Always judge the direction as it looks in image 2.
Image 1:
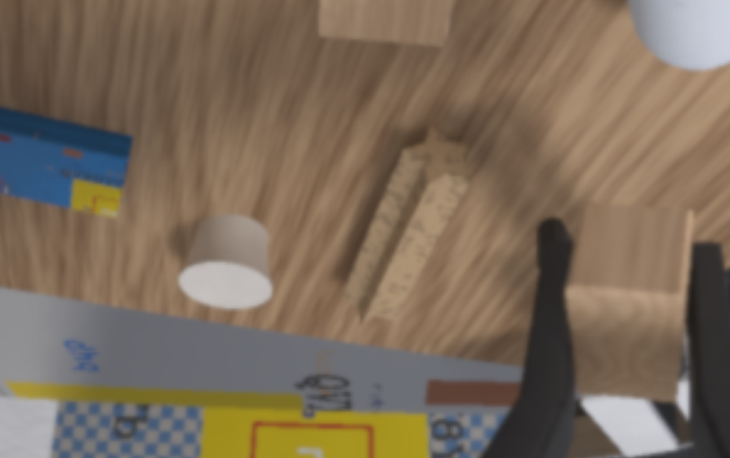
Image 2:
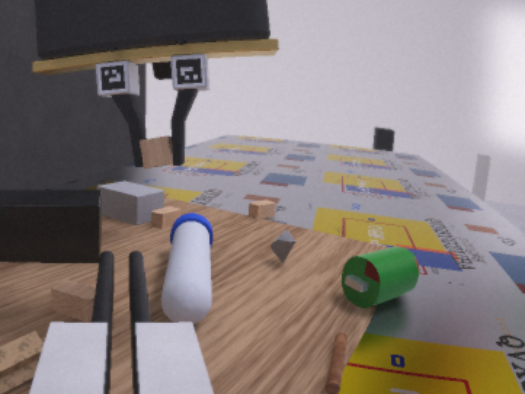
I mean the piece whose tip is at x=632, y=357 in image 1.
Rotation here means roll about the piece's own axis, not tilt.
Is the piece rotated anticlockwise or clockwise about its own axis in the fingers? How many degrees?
anticlockwise, 6 deg
